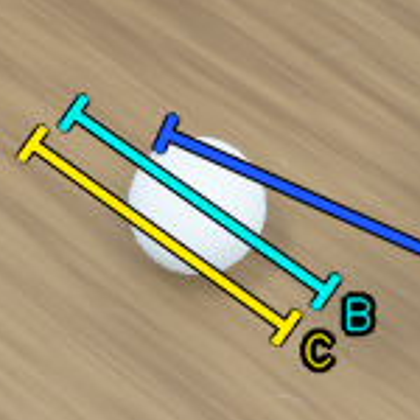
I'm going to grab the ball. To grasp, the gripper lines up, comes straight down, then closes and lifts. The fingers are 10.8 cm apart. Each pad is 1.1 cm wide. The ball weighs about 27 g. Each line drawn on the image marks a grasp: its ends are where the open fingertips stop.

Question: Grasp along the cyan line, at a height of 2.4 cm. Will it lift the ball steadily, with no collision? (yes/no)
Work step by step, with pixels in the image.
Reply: Open fingertips: (73, 113) and (326, 291)
Way in: clear.
The fingers overlap it by 2.0 cm from their tips.
Width at the pads: 4.3 cm
Once gripped, the pads press on it about 10° from head-on.
Weight: about 27 g
Center of mass: (196, 206), 0.1 cm horizontally from the middle of where it's gripped
The pads can hold that.
Answer: yes
